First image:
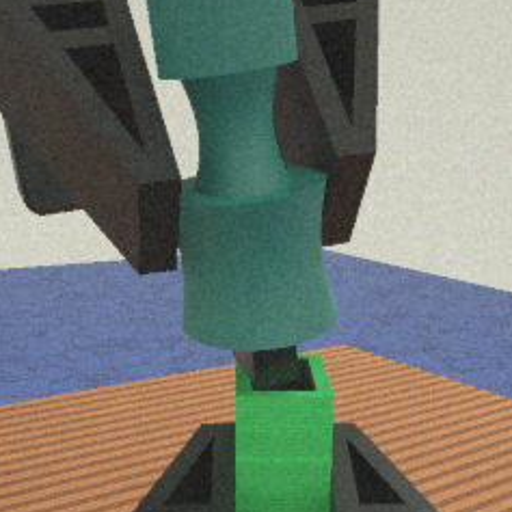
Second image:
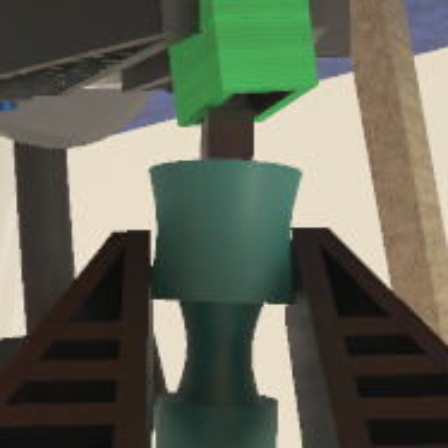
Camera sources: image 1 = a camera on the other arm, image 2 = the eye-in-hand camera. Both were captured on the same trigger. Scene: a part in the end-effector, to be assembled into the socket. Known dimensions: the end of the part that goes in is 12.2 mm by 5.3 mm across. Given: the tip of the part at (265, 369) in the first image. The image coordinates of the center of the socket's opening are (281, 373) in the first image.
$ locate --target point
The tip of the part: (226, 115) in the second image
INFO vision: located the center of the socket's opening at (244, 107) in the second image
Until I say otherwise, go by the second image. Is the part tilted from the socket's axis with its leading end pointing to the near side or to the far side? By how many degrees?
near side, 1 degree
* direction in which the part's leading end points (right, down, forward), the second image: [0.03, -1.00, -0.01]
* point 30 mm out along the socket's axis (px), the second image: (274, 356)
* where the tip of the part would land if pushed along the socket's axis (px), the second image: (226, 110)
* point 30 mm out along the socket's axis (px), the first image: (286, 111)
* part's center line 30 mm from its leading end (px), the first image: (232, 108)
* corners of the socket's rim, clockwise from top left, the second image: (199, 122), (235, 94), (293, 91), (251, 119)
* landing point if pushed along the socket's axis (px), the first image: (265, 375)
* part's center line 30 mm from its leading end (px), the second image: (218, 365)
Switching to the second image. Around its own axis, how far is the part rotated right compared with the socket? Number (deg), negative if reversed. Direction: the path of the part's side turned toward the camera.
-13
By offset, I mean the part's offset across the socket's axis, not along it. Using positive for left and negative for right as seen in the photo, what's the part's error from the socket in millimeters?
+2.2 mm
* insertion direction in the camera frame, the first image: [0.00, 0.91, 0.40]
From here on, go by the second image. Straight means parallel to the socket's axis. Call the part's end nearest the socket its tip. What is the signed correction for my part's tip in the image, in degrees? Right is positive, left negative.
-9°
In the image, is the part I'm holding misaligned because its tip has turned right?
Yes
